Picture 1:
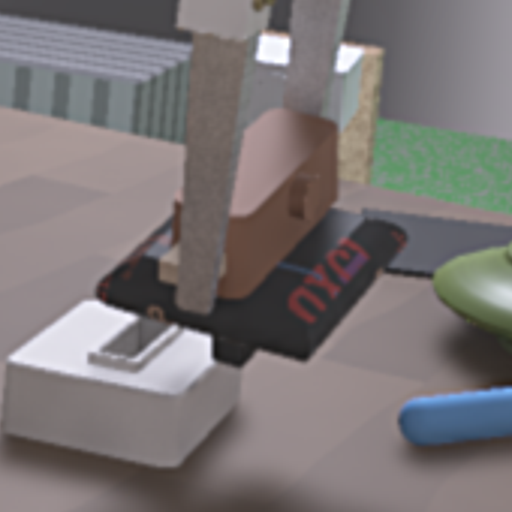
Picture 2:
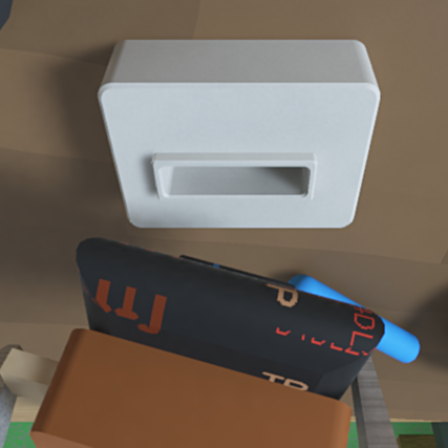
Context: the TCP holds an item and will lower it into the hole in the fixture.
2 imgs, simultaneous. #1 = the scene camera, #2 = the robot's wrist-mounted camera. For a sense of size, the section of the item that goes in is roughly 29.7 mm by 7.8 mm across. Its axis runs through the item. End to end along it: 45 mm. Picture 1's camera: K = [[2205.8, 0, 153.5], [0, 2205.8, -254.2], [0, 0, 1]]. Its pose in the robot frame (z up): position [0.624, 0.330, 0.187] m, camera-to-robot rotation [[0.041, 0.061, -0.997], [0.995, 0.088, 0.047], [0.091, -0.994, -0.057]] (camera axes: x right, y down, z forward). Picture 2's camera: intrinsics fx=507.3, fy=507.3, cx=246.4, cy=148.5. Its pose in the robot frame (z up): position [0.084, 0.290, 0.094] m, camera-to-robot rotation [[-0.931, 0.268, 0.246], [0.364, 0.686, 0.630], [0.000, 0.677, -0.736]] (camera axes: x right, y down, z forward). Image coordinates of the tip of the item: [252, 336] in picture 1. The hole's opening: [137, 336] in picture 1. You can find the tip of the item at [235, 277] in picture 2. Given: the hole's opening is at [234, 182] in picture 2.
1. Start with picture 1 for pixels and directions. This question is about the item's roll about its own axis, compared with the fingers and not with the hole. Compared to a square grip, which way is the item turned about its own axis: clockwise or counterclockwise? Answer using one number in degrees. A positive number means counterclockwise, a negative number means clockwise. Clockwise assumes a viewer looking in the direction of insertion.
-7
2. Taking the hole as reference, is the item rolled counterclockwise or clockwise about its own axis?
Clockwise
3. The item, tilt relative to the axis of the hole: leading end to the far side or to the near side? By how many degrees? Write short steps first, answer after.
If it were straight, the item would be seen about 72° from end-on
It's seen about 60° from end-on
Its tail end leans 72 - 60 = 12° to the near side, so its leading end points to the far side
=> Far side, 12°
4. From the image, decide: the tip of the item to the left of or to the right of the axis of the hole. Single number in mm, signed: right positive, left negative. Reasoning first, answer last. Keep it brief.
Leading end at [252, 336], hole at [137, 336]
Gap along the axis ≈ 5.3 mm
Pushed straight in, it lands at [250, 359]
Its miss has a component of 115.0 px right
Scale that way ≈ 4.3 px/mm
Offset = 115.0 / 4.3 = 26.7 mm
=> 26.7
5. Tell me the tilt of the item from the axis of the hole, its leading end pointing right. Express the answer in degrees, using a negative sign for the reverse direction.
3
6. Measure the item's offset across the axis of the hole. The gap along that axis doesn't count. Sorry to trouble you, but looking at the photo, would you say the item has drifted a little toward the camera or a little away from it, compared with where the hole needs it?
toward
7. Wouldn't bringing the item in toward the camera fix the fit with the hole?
No
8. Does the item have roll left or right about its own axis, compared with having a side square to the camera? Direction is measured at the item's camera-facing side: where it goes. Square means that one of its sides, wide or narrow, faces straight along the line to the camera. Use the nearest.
Left
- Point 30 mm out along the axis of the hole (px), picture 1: [148, 210]
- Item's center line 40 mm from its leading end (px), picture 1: [258, 178]
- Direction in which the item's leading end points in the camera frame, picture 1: [-0.02, 0.96, 0.26]
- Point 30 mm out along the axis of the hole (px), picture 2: [231, 310]
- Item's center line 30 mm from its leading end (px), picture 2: [200, 403]
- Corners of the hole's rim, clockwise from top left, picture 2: [160, 167], [308, 167], [305, 196], [165, 196]
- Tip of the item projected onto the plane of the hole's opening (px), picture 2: [236, 259]
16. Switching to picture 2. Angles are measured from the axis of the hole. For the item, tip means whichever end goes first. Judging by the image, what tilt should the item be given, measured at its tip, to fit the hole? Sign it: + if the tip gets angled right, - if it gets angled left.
-13°
